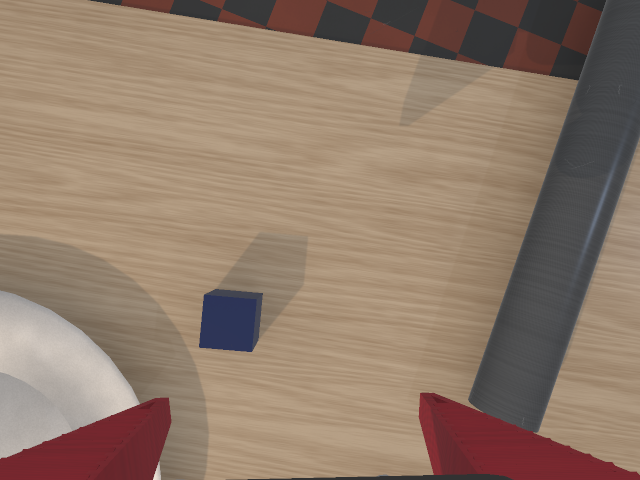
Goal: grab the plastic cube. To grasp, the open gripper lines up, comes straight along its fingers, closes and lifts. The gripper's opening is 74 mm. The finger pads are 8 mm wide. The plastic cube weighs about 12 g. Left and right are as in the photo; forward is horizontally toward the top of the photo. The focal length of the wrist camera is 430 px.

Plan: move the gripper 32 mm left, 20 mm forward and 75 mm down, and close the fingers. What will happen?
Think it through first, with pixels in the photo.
Open fingertips: [155, 304] and [312, 302]
Their height above the table: 14 mm
Way in: clear.
The fingers overlap it by 11 mm from their tips.
Width at the pads: 24 mm
Once gripped, the pads press on it head-on.
Weight: about 12 g
Center of mass: [232, 318]
The pads can hold that.
Answer: It's held firmly, and lifts cleanly.
